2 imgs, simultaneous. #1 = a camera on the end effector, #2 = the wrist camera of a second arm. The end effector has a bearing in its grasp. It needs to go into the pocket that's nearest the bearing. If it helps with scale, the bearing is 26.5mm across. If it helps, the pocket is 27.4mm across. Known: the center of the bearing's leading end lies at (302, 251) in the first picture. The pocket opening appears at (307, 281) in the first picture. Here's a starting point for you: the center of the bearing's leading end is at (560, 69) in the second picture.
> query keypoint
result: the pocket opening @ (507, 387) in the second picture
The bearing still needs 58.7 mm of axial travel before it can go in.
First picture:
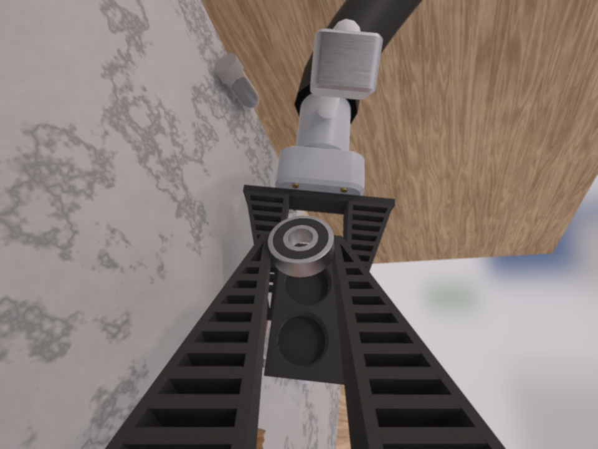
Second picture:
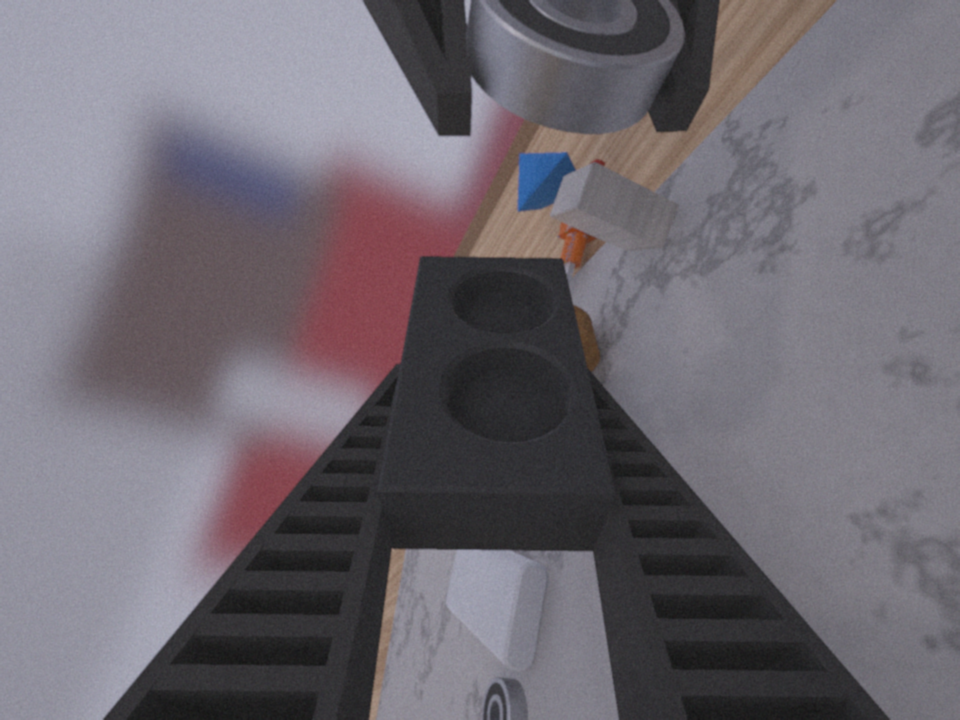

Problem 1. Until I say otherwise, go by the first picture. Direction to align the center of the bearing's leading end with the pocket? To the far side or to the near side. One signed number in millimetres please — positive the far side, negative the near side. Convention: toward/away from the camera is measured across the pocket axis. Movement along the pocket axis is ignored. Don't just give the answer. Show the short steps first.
The first picture: leading end at (302, 251), pocket at (307, 281)
The second picture: leading end at (560, 69), pocket at (507, 387)
Let g be the gap along the axis, d the offset away from the first picture's camera, and s the offset to the right in the first picture
s ≈ -4.1 mm
In the first picture it looks 12.1 mm out along the axis: 0.29 g + 0.96 d + 0.04 s = 12.1
In the second picture it looks 43.6 mm out along the axis: 0.68 g - 0.73 d - 0.05 s = 43.6
Solving: g = 58.5 mm, d = -4.9 mm
Answer: 4.9
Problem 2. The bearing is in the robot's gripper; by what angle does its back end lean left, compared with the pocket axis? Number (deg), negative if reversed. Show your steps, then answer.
Leading end at (302, 251)
10 mm back along its center line: (300, 234)
If it were straight, that would be at (303, 241)
The difference has a component of 4.3 px left
At about 2.54 px/mm, that's 4.3 / 2.54 = 1.7 mm
Its back end leans asin(1.7 / 10) = 10° that way, so its leading end points right
Answer: 10
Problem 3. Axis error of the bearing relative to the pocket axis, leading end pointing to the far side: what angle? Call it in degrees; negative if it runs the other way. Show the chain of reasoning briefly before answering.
If it were straight, the bearing would be seen about 23° from end-on
It's seen about 41° from end-on
Its back end leans 41 - 23 = 18° to the far side, so its leading end points to the near side
Answer: -18
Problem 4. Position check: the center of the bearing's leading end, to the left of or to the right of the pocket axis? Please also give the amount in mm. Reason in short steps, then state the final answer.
Leading end at (302, 251), pocket at (307, 281)
Gap along the axis ≈ 58.7 mm
Pushed straight in, it lands at (299, 288)
Its miss has a component of 6.8 px left
Scale that way ≈ 1.66 px/mm
Offset = 6.8 / 1.66 = 4.1 mm
Answer: left, 4.1 mm
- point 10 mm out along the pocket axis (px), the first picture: (307, 276)
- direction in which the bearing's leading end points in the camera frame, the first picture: [0.11, 0.71, 0.69]
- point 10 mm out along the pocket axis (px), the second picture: (510, 353)
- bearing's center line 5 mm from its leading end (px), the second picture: (572, 29)
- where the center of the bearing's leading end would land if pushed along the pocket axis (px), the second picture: (526, 371)
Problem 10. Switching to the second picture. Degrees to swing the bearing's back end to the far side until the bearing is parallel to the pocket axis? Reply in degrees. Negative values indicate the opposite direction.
16
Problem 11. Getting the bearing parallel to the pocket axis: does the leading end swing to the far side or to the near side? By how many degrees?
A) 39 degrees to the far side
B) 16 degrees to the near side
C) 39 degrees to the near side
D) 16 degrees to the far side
B
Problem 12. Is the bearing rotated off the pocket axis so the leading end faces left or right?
left
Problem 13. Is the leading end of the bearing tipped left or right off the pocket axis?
left
